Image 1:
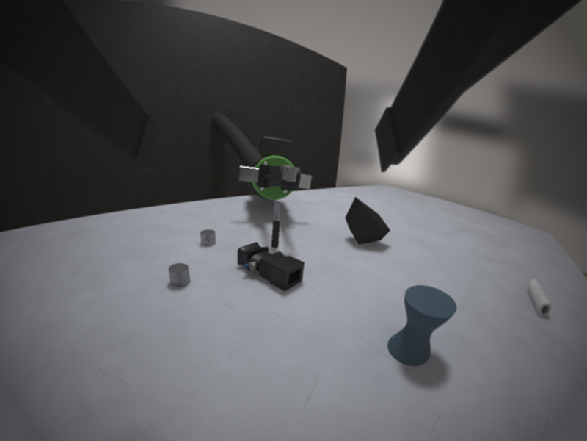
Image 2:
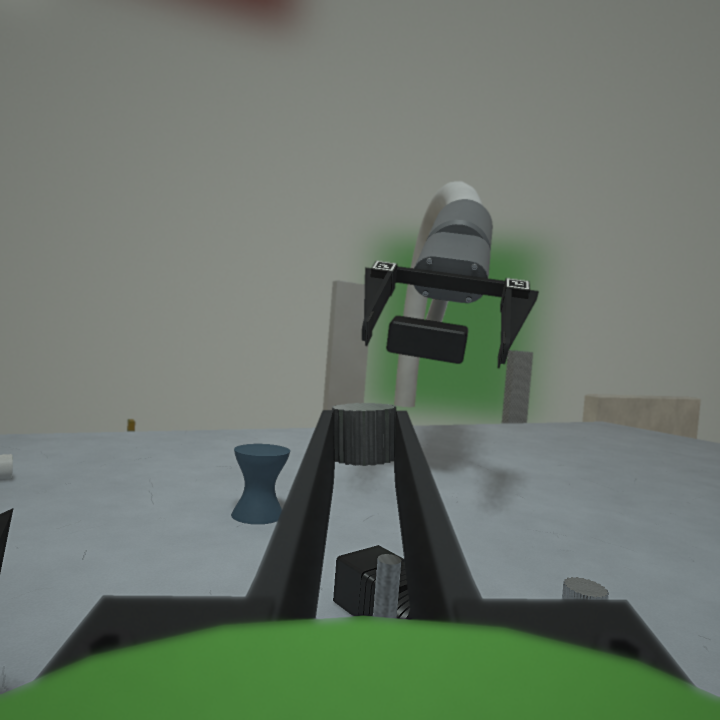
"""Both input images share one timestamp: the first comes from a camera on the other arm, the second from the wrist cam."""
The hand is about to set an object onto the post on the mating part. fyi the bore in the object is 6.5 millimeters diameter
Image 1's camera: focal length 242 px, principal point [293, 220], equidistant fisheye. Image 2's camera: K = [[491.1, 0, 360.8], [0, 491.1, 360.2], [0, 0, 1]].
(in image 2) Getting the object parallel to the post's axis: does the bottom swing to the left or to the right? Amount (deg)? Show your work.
Bottom at [364, 458]
10 mm back along its center line: [364, 421]
If it were straight, that would be at [367, 421]
The difference has a component of 3.3 px to the left
At about 3.68 px/mm, that's 3.3 / 3.68 = 0.9 mm
Its upper end leans asin(0.9 / 10) = 5° that way, so its bottom points to the right
Answer: left, 5 deg

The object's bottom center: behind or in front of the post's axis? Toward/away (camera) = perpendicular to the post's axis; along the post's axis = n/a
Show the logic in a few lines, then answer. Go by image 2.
Image 2: bottom at [364, 458], post at [389, 559]
Image 1: bottom at [288, 179], post at [277, 201]
Let g be the gap along the axis, d the offset away from image 2's camera, and s the offset to the right in image 2
s ≈ -8.8 mm
In image 2 it looks 24.7 mm out along the axis: 0.92 g + 0.4 d + 0.01 s = 24.7
In image 1 it looks 23.6 mm out along the axis: 0.97 g - 0.23 d - 0.02 s = 23.6
Solving: g = 25.1 mm, d = 4.2 mm
Answer: behind
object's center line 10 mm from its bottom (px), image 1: [289, 170]
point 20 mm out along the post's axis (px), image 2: [395, 484]
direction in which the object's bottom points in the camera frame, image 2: [0.01, 1.00, 0.03]
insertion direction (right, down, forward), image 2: [-0.08, 1.00, 0.03]
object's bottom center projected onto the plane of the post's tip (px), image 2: [357, 549]
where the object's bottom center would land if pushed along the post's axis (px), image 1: [286, 203]

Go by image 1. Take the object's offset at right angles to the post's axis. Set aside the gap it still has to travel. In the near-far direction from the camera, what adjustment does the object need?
Move it farther from the camera.
